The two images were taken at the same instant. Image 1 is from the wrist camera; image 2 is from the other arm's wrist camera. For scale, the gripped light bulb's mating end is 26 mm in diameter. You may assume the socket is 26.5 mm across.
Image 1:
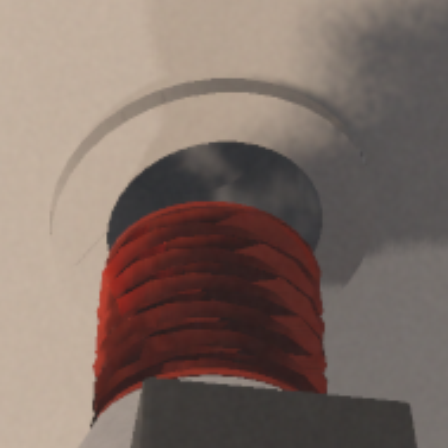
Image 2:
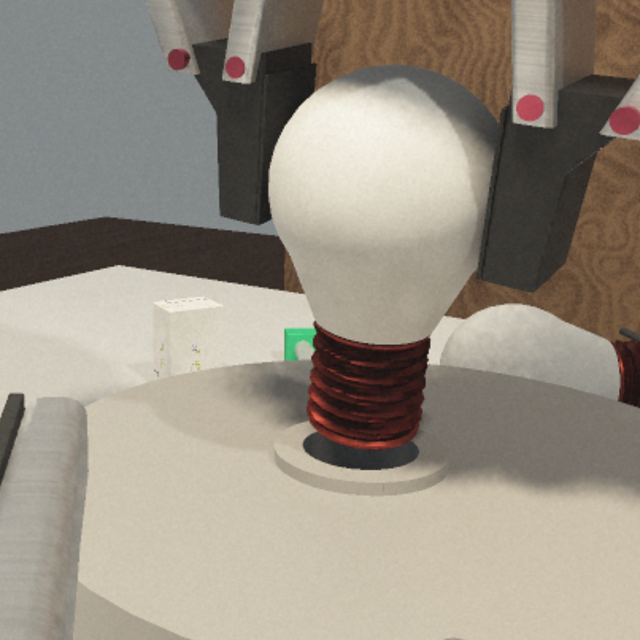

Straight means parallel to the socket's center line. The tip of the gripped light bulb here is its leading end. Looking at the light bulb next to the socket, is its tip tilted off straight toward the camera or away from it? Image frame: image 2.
Its tip is tilted off away from the camera.

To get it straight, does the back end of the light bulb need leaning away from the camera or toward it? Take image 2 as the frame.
Away from the camera

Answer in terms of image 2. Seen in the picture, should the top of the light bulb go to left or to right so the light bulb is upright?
left

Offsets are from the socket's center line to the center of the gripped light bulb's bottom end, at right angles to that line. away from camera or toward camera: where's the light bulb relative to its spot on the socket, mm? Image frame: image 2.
toward camera, 1.8 mm
